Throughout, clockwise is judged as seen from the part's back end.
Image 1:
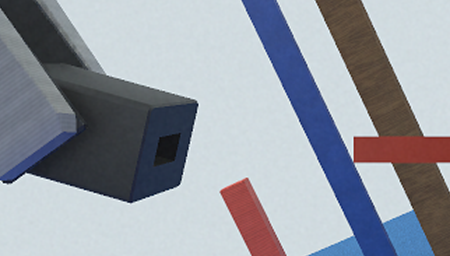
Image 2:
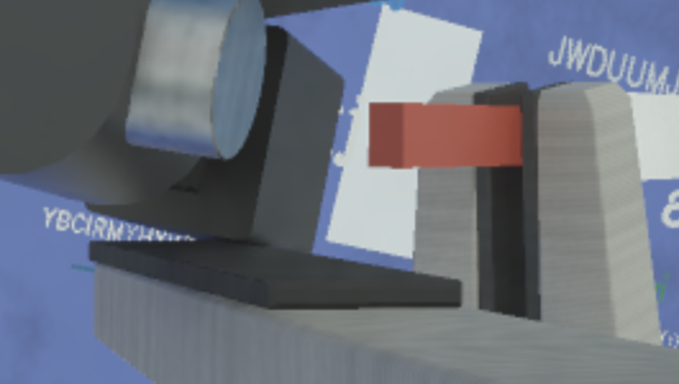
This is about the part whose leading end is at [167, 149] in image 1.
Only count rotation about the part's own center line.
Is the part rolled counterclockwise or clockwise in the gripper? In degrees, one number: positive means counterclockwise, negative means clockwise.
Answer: -8

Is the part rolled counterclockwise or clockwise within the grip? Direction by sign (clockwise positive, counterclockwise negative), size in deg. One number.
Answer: 8
